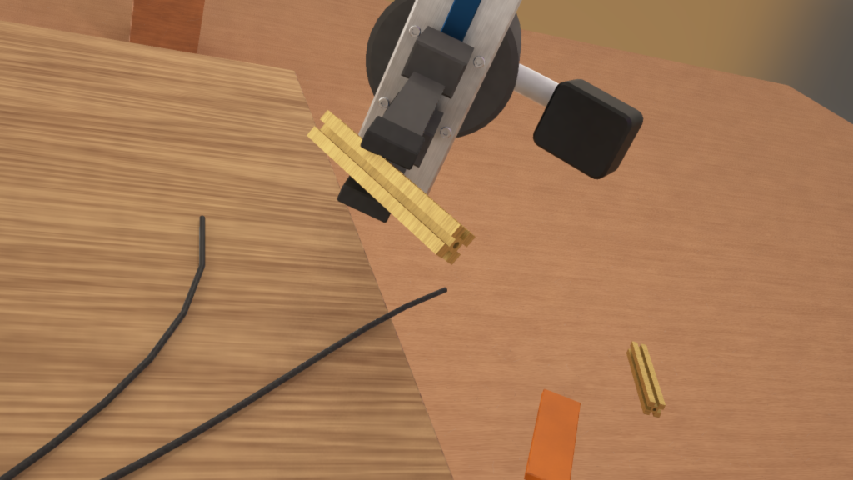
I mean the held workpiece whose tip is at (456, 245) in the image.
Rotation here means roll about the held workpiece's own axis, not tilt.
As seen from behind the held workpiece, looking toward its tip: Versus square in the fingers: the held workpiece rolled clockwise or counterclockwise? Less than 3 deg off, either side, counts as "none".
counterclockwise

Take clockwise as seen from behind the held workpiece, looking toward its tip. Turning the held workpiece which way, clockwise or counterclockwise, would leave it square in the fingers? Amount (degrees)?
clockwise, 24 deg

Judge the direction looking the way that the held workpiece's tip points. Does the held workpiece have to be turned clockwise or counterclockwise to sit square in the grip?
clockwise

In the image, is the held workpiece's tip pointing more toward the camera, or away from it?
toward

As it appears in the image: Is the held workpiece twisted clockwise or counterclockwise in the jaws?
clockwise
